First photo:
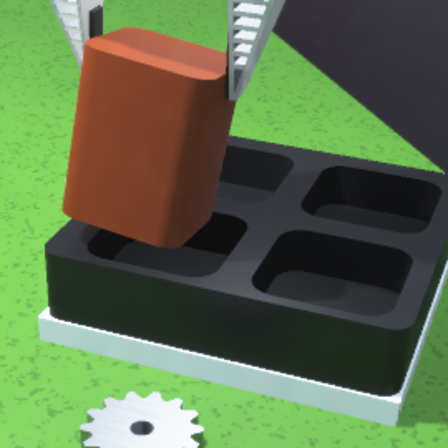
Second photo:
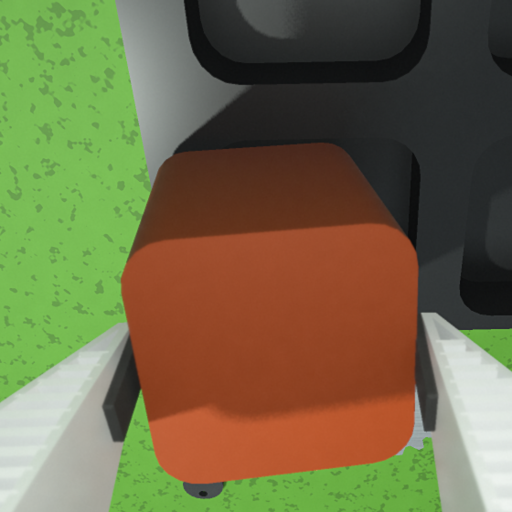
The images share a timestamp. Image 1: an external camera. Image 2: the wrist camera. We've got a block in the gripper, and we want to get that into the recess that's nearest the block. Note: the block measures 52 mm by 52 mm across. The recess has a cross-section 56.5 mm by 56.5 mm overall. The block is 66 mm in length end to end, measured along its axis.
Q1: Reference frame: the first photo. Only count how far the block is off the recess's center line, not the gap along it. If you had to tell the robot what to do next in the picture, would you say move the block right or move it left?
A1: I'd say move it right.
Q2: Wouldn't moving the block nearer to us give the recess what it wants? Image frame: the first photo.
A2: Yes
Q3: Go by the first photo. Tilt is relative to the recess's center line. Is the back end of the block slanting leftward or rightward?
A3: It slants rightward.
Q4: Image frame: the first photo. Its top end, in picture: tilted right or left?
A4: right
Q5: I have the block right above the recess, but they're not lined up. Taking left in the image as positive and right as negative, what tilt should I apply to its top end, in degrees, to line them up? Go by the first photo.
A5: 10°
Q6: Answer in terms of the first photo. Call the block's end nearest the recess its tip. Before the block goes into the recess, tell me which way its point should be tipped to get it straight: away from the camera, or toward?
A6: Away
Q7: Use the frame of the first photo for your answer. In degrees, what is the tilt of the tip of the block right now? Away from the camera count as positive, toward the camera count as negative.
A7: -5°
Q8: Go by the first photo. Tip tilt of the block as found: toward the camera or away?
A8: As found, the tip is tilted 5° toward the camera.
